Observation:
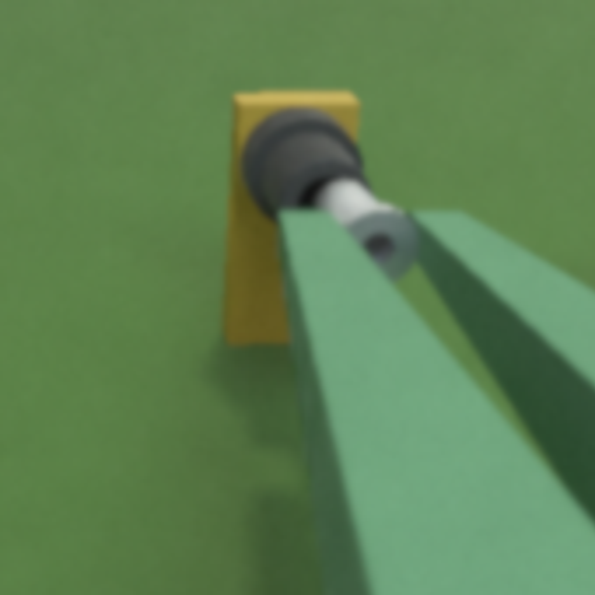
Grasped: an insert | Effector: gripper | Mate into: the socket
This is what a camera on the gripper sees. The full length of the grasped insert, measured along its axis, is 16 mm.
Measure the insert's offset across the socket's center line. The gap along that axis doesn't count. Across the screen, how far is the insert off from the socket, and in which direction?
2 mm to the right
